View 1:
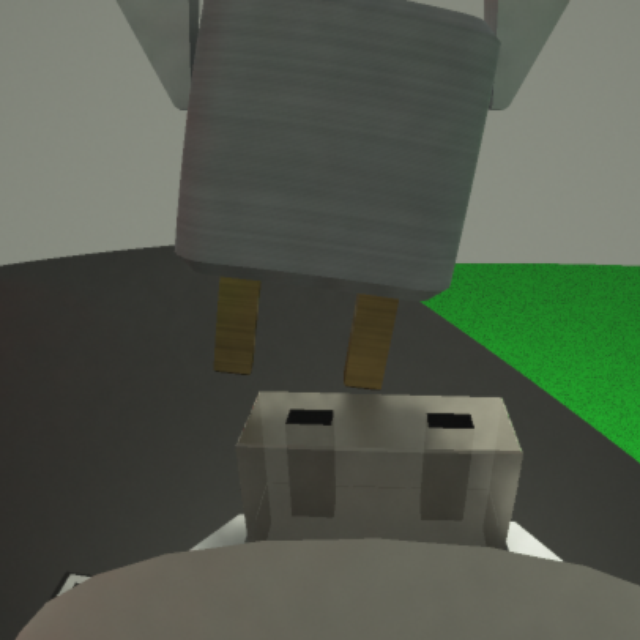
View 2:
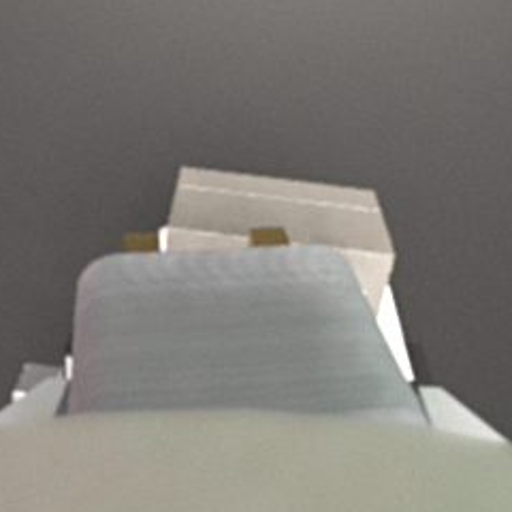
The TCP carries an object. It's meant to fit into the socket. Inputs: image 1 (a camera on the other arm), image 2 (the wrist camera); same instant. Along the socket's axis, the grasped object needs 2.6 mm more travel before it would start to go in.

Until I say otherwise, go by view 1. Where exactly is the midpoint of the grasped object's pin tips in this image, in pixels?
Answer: [297, 377]

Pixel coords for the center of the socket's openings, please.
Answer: [380, 418]

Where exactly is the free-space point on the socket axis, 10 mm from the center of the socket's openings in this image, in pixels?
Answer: [381, 360]

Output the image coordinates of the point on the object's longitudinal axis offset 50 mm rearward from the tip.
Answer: [343, 72]

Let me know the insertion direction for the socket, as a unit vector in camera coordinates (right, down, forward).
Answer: [-0.01, 0.89, 0.46]

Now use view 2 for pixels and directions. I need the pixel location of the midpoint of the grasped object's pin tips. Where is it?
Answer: [204, 239]

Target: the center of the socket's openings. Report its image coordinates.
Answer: [275, 284]

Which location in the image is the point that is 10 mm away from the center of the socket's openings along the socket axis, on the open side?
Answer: [276, 313]

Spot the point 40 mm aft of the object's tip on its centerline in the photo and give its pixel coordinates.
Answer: [232, 380]

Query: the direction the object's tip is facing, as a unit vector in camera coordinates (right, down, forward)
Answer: [-0.10, -0.45, 0.89]

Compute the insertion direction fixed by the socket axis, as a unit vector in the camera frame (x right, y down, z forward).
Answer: [0.06, -0.44, 0.90]

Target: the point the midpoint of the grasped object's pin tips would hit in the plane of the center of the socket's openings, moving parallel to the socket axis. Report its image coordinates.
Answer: [205, 232]

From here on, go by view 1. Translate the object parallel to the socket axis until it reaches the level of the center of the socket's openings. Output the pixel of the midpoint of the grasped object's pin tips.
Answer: [298, 391]

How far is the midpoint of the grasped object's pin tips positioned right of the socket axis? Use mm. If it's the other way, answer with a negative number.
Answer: -13.3

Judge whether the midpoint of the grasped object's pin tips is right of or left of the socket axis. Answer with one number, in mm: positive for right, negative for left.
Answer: -13.3

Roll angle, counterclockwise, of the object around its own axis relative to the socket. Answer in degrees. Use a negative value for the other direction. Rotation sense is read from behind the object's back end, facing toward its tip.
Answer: 6

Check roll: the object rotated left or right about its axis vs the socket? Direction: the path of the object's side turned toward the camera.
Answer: Right

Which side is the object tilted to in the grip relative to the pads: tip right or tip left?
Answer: Left

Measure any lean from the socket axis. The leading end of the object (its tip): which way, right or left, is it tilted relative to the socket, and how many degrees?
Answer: Left, 9°

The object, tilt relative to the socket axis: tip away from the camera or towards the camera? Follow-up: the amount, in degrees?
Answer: Away, 1 degree

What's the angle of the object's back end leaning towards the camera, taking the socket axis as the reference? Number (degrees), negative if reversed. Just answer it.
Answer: 1

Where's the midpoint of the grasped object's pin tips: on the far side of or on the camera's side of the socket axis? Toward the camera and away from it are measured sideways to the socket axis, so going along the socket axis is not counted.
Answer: Far side

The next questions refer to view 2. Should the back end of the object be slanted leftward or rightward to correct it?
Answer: It should be slanted leftward.
